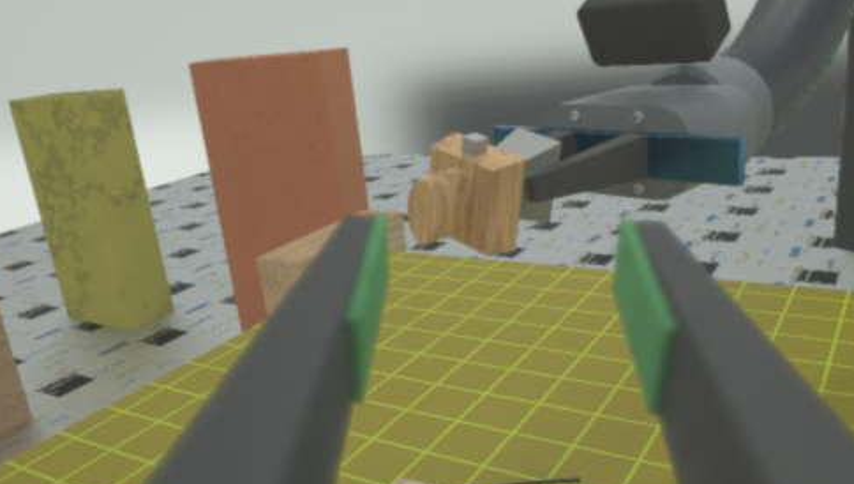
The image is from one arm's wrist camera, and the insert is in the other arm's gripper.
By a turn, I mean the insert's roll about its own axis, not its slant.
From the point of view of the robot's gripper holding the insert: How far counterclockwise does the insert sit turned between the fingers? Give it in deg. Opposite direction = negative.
13
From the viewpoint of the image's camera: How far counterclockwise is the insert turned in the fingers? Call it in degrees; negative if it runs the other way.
-13
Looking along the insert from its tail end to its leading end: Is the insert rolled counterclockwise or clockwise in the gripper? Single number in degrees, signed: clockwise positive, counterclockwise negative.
-13
